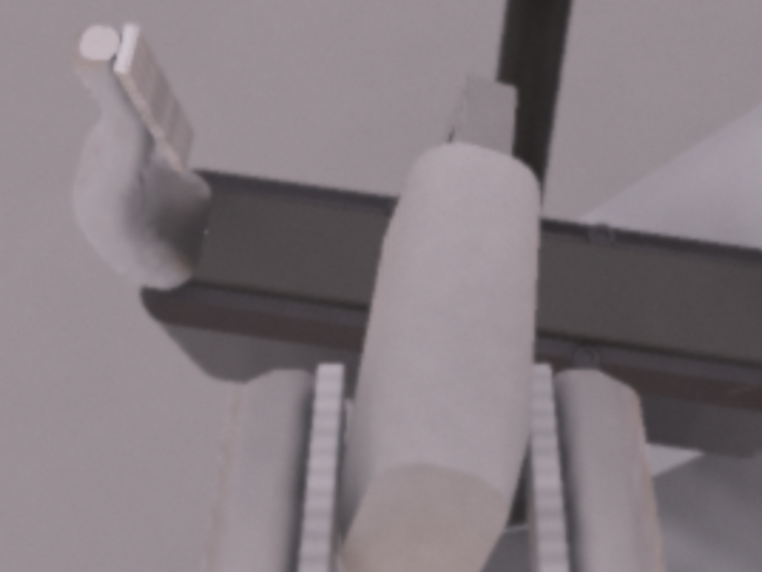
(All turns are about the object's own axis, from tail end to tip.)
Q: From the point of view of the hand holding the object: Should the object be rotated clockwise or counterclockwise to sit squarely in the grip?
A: Counterclockwise

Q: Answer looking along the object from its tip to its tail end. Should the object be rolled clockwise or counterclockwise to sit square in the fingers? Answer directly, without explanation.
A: Clockwise

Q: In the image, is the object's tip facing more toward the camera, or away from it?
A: Away

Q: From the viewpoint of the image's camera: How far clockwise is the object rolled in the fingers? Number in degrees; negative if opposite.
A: 17
